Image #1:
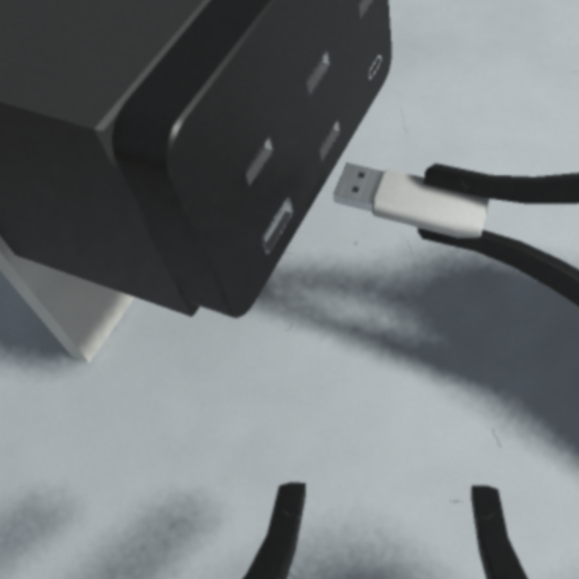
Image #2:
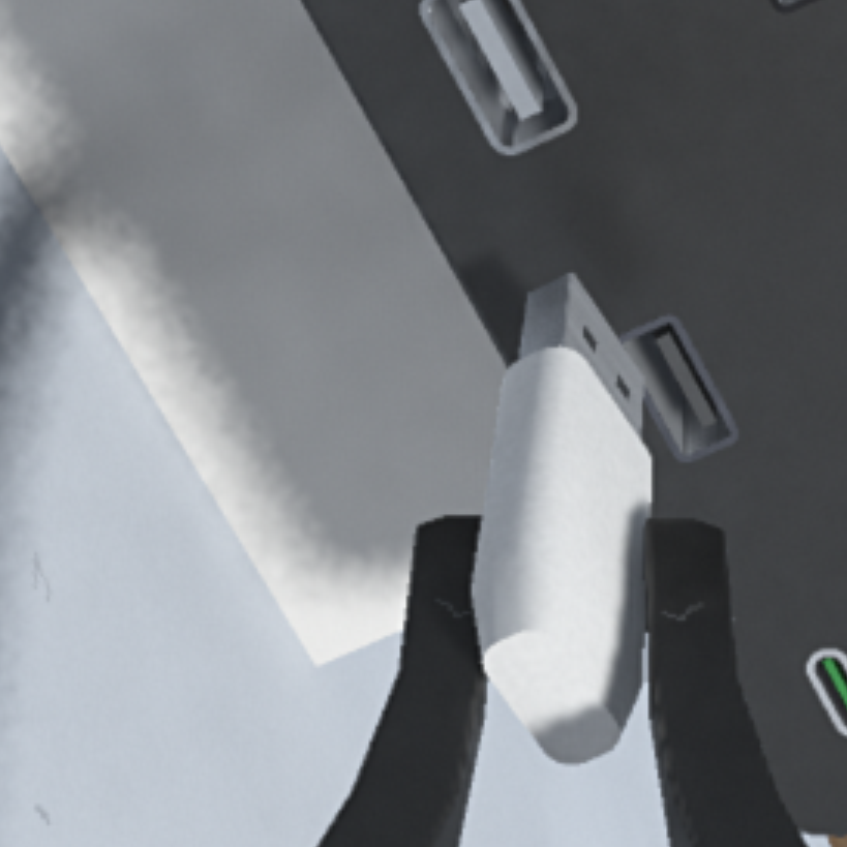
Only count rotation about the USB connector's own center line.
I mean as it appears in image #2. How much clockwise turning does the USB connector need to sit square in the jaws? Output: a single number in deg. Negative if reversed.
32
